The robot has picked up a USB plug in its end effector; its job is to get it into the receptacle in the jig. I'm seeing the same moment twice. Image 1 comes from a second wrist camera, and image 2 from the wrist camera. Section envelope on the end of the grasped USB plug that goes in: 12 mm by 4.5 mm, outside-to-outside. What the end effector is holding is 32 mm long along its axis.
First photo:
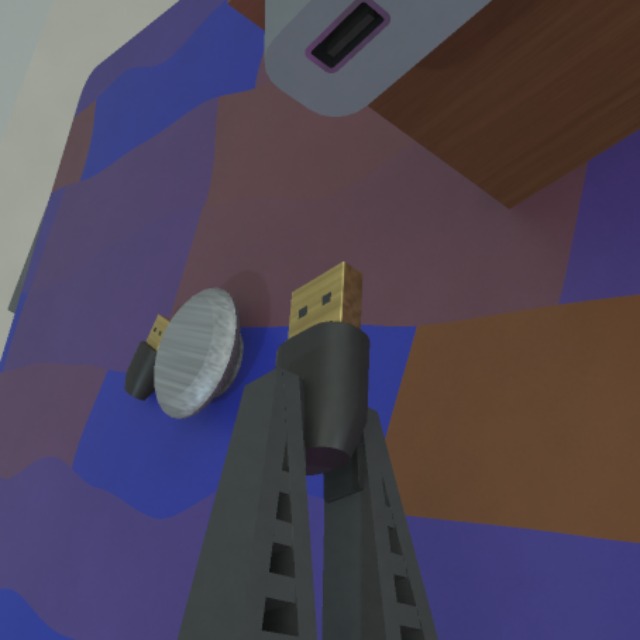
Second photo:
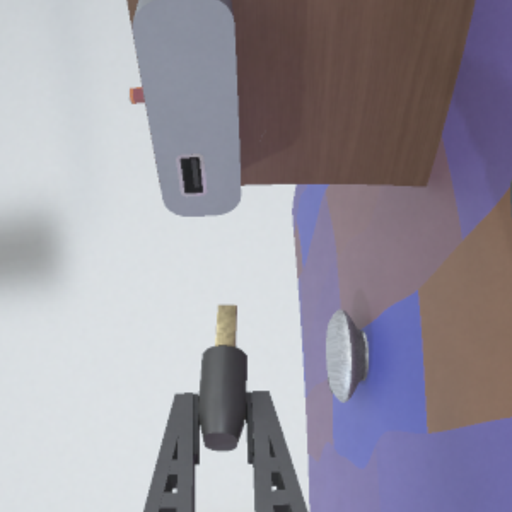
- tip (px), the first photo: (326, 282)
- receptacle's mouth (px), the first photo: (346, 36)
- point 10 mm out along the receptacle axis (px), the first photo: (348, 80)
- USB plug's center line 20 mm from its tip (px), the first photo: (319, 390)
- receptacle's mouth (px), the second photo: (192, 175)
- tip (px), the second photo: (227, 318)
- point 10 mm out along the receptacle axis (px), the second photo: (191, 200)
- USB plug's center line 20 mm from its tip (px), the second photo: (223, 393)
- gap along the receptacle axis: 37.2 mm
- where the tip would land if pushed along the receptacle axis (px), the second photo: (223, 212)
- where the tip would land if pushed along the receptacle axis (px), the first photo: (322, 112)
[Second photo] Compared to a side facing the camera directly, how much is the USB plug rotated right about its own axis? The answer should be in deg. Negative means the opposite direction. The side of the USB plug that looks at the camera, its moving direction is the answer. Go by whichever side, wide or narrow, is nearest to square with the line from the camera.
-2
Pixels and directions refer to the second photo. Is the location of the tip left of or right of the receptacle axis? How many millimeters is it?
8.3 mm right
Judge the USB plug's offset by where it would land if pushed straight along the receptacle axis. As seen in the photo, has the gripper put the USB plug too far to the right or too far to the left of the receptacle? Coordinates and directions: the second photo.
It has put it too far to the right.
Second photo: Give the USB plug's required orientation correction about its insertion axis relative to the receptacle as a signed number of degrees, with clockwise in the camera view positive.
-2°
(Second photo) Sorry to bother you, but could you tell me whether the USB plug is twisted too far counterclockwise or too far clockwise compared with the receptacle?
Clockwise
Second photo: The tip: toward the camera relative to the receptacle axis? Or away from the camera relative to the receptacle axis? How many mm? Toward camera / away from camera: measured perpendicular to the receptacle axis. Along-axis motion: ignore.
13.7 mm away
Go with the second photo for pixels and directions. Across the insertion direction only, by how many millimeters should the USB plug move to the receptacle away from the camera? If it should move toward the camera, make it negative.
-13.7 mm
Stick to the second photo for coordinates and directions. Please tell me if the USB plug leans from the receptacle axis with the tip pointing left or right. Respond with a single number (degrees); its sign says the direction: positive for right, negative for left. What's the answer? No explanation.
+4
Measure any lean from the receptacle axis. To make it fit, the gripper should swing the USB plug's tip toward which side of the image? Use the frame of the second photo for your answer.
Left
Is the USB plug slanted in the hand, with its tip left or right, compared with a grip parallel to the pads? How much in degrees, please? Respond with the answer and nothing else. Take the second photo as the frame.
4° right
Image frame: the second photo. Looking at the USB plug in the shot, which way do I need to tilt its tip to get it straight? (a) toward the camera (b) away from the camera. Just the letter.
b
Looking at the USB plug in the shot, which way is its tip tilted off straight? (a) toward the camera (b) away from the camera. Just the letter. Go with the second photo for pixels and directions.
a
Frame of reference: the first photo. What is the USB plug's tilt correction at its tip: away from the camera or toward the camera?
The tip needs 2° toward the camera.
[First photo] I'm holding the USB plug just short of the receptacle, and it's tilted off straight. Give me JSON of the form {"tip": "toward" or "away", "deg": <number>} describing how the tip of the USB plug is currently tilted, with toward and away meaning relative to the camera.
{"tip": "away", "deg": 2}
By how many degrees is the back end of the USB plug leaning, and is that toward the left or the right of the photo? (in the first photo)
4°, toward the left.
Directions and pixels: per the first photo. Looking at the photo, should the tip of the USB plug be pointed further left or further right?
It should be pointed further left.
